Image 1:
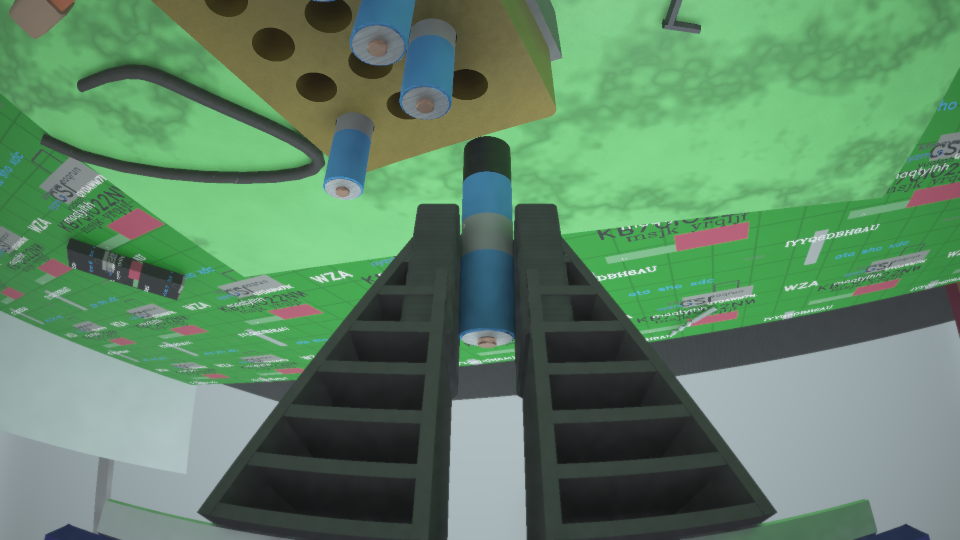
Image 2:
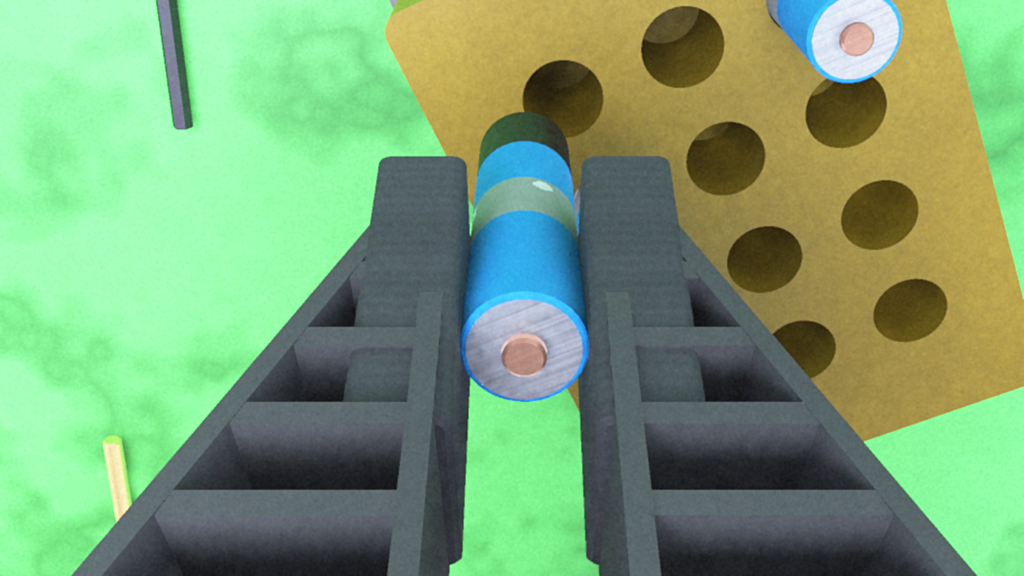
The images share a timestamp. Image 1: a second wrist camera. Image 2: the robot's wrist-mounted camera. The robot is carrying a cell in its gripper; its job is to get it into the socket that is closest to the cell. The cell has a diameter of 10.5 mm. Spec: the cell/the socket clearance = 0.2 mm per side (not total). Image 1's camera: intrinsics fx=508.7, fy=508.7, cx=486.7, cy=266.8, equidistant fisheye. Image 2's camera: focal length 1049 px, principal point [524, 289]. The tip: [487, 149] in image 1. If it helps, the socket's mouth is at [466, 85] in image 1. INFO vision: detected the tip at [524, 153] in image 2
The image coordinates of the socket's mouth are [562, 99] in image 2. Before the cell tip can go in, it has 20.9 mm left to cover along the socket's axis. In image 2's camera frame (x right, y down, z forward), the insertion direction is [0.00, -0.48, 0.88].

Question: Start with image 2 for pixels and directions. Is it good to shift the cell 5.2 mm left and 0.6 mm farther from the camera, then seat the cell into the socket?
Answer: Not yet. That move goes the wrong way. Move the cell 5.2 mm right and 0.6 mm farther from the camera. Then guide it straight in.
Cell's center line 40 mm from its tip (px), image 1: [487, 318]
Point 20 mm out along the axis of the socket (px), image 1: [463, 146]
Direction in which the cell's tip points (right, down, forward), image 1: [0.00, -0.90, 0.43]
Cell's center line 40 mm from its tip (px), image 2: [524, 325]
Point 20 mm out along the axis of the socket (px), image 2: [568, 153]
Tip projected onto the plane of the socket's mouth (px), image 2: [524, 97]
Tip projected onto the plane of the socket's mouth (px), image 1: [487, 85]
